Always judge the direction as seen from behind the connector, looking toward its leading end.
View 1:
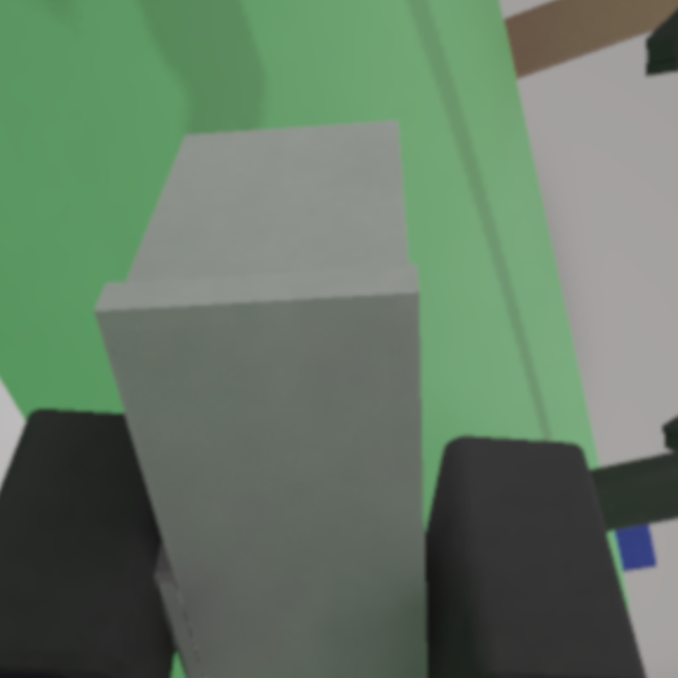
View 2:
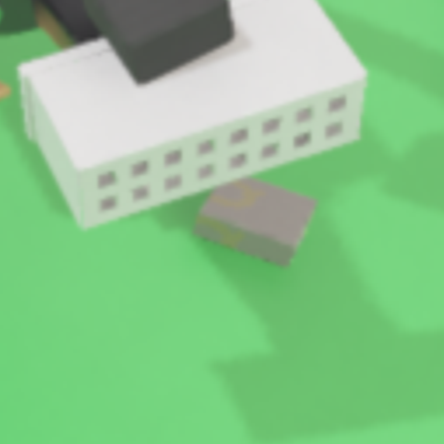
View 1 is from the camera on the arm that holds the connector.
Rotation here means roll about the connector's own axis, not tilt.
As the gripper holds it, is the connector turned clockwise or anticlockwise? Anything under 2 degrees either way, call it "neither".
anticlockwise
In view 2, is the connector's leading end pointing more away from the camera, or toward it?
toward
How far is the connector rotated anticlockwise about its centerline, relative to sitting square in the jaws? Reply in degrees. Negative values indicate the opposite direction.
9
